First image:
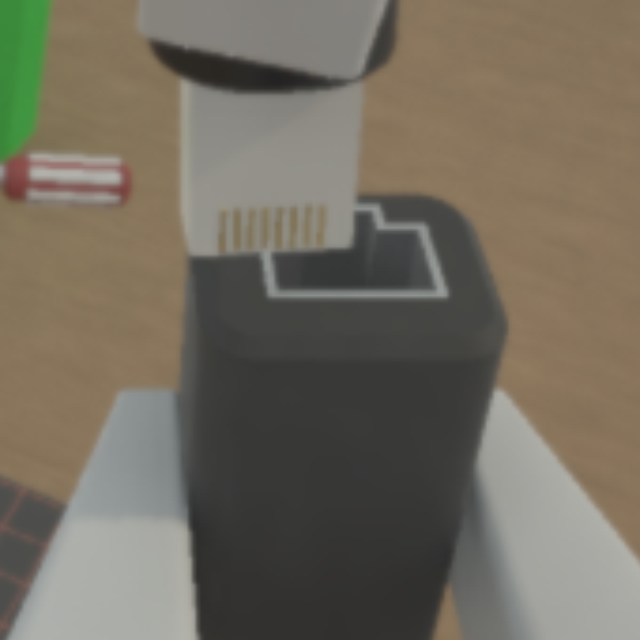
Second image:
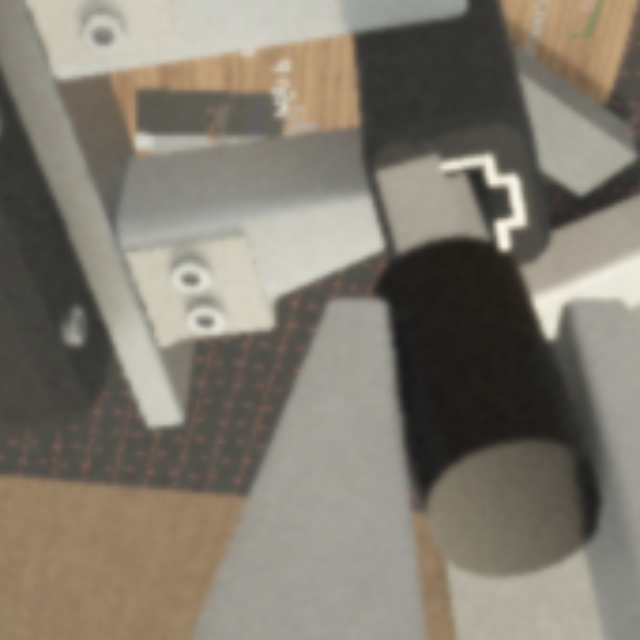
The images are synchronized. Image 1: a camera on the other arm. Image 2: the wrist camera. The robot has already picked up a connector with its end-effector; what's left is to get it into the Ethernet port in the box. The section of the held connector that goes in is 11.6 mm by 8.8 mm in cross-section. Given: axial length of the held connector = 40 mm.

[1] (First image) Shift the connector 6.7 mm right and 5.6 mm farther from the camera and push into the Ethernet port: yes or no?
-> No. Tilt the connector's back end 3° right and 6° closer to the camera, pivoting on its tip. Roll it 3° clockwise, as seen from its back end. Then make that move, and push it straight in.
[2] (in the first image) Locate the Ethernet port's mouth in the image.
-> [349, 259]
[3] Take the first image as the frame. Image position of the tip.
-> [263, 228]
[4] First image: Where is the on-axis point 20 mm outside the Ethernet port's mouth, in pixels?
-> [381, 46]
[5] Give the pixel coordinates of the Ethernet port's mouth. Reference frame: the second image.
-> [461, 209]
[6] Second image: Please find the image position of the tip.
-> [418, 203]
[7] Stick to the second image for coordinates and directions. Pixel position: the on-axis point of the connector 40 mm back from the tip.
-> [515, 511]
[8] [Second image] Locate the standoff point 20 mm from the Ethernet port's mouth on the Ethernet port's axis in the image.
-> [483, 343]
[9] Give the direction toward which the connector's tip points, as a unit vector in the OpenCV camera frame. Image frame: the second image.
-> [-0.07, -0.49, 0.87]
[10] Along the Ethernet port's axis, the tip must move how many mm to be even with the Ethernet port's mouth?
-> 6.7 mm
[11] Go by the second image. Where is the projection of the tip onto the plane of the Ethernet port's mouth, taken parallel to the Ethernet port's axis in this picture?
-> [413, 163]
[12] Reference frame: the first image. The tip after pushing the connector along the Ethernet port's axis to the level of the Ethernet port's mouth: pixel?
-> [256, 295]
